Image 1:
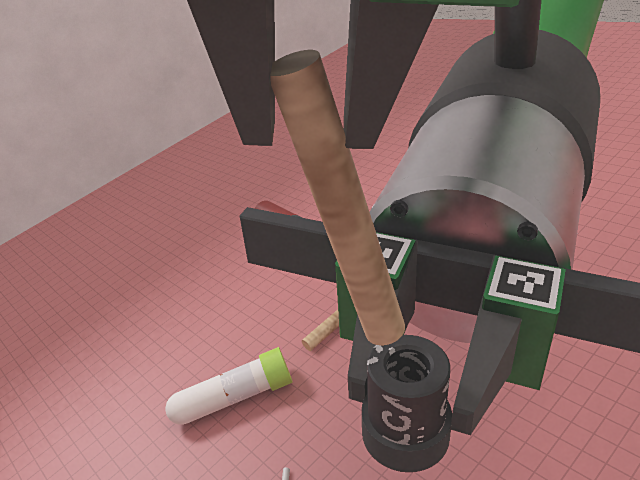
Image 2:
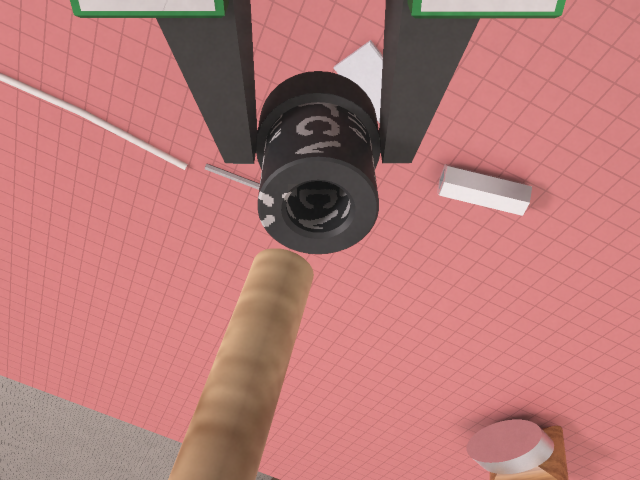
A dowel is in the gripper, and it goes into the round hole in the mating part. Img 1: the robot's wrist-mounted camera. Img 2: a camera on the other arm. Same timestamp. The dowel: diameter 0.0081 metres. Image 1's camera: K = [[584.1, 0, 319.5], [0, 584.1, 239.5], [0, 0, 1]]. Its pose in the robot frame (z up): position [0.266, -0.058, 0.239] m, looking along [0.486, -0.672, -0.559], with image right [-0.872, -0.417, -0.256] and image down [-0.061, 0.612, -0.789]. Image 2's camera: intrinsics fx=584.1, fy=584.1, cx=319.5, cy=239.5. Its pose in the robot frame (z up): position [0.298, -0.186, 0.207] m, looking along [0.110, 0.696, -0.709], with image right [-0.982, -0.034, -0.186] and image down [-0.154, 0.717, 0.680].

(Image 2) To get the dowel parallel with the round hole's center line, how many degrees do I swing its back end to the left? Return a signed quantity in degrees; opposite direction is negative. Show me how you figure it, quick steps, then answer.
Leading end at [283, 269]
20 mm back along its center line: [236, 408]
If it were straight, that would be at [274, 400]
The difference has a component of 39.2 px to the left
At about 9.46 px/mm, that's 39.2 / 9.46 = 4.1 mm
Its back end leans asin(4.1 / 20) = 12° that way, so its leading end points to the right
Answer: -12

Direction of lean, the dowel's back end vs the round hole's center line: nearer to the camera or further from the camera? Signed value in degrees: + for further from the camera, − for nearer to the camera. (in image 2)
7

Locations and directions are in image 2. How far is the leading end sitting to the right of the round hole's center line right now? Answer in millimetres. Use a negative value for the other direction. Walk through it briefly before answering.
Leading end at [283, 269], round hole at [318, 210]
Gap along the axis ≈ 10.2 mm
Pushed straight in, it lands at [286, 221]
Its miss has a component of 31.3 px to the left
Scale that way ≈ 7.01 px/mm
Offset = 31.3 / 7.01 = 4.5 mm
Answer: -4.5

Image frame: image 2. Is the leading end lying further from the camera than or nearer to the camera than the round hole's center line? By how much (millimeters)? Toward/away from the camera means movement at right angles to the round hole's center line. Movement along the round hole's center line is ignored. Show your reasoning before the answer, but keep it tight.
Image 2: leading end at [283, 269], round hole at [318, 210]
Image 1: leading end at [385, 329], round hole at [408, 363]
Let g be the gap along the axis, d the offset away from image 2's camera, and s the offset to the right in image 2
s ≈ -4.5 mm
In image 2 it looks 7.7 mm out along the axis: 0.61 g + 0.8 d + 0.04 s = 7.7
In image 1 it looks 6.2 mm out along the axis: 0.67 g - 0.71 d - 0.22 s = 6.2
Solving: g = 10.1 mm, d = 2.2 mm
Answer: further, 2.2 mm

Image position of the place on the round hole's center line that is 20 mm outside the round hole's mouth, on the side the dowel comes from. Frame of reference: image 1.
[411, 291]

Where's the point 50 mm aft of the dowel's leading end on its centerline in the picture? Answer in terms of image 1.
[307, 106]

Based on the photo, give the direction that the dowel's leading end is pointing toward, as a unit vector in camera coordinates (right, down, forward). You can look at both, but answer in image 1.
[0.30, 0.76, 0.58]

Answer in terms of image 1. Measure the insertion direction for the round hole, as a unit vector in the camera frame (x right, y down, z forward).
[0.06, 0.80, 0.59]

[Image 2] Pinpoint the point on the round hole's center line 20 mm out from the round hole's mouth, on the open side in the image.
[318, 315]

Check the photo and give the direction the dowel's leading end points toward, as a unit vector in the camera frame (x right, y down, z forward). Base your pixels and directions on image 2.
[0.21, -0.71, 0.67]

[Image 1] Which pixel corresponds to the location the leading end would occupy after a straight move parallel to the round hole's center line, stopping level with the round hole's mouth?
[384, 364]

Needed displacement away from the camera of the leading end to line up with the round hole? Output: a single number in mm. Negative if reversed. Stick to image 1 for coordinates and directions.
0.6
